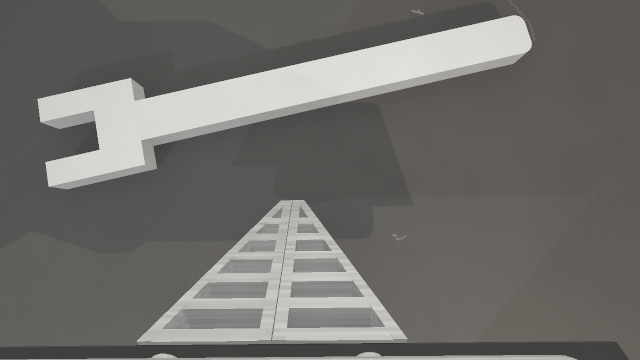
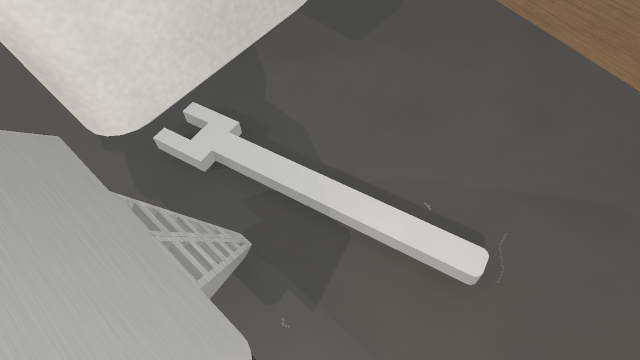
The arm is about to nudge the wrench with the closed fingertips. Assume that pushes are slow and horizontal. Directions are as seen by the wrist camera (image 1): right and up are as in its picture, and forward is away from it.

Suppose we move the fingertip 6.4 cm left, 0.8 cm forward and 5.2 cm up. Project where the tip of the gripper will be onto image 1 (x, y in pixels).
(107, 52)

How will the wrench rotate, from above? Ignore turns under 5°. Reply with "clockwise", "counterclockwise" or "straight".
clockwise

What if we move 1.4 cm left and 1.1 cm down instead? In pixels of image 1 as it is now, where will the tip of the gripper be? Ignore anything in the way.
(250, 243)
